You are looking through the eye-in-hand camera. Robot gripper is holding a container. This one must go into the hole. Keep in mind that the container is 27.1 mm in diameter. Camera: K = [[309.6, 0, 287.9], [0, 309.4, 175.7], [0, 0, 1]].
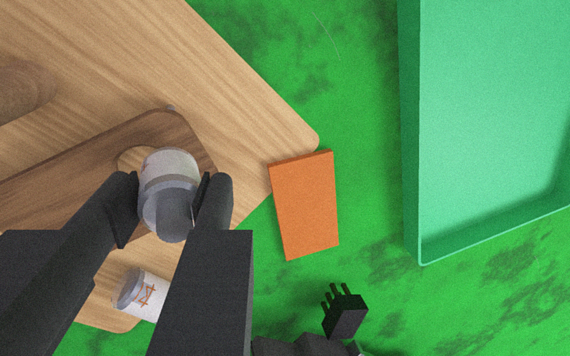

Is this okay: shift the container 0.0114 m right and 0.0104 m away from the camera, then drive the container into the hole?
Not yet. That move goes the wrong way. Swing the container's rear end 4° left, pivoting on its leading end. Shift the container 0.0114 m left and 0.0104 m away from the camera. Then guide it straight in.
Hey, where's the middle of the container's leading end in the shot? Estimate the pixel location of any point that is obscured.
(169, 169)
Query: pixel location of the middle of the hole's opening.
(145, 172)
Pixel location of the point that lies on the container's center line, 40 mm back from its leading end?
(173, 214)
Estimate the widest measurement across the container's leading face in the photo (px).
48 px
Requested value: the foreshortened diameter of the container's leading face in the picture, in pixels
40 px
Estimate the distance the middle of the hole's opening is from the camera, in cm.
18.4 cm
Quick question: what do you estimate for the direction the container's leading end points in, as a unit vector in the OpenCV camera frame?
[-0.35, -0.47, 0.81]
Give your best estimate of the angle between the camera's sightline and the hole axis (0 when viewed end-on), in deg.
29°
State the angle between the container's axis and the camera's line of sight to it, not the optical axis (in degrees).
27°
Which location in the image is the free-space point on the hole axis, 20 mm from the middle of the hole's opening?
(141, 192)
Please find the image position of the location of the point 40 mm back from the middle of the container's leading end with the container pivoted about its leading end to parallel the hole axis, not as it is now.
(165, 216)
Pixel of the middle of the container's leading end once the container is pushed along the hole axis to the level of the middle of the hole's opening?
(170, 159)
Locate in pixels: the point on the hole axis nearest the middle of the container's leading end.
(143, 183)
